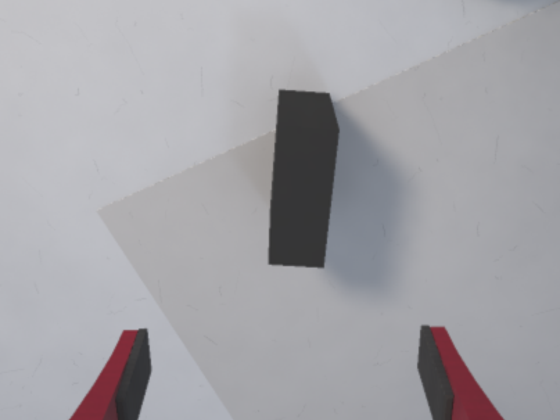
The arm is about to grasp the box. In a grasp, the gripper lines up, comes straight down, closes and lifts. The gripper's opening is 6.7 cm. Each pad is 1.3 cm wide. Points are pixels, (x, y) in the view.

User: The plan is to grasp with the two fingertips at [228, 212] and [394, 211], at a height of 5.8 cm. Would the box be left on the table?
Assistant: Yes
